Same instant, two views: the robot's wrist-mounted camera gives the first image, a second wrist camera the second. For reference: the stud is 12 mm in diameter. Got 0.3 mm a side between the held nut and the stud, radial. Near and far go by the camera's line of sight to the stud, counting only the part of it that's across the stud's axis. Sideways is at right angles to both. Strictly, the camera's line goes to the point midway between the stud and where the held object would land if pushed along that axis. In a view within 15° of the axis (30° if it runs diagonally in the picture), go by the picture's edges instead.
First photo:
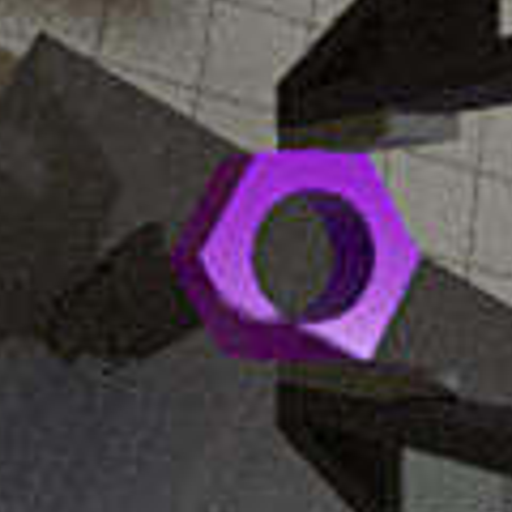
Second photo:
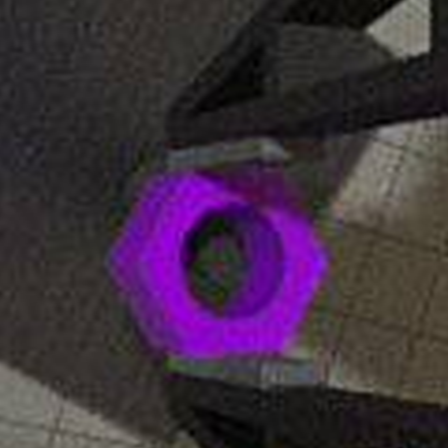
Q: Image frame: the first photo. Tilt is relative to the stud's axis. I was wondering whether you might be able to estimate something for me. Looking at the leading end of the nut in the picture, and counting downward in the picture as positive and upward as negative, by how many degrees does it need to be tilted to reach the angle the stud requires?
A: +13°
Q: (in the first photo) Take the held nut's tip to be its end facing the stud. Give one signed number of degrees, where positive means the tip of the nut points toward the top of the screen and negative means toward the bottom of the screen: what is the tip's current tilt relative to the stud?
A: 13
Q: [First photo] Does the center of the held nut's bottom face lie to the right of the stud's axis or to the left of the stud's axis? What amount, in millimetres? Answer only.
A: right, 9 mm
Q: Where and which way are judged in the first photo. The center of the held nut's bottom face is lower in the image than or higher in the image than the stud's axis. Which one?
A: higher
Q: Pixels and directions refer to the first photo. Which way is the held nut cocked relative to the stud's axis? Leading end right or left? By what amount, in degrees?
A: left, 1°
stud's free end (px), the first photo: (171, 275)
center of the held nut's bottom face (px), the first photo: (273, 256)
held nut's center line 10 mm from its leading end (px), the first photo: (313, 256)
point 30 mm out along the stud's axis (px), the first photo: (281, 194)
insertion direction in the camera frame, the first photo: [-0.40, 0.23, 0.89]
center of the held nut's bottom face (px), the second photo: (196, 261)
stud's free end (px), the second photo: (243, 245)
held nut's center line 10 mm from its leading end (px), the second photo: (232, 261)
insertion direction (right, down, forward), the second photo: [-0.40, -0.23, 0.89]
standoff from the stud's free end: 6 mm
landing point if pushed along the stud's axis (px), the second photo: (176, 249)
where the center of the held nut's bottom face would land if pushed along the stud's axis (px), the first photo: (252, 270)
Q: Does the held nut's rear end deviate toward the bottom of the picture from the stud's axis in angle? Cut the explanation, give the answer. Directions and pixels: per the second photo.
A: no
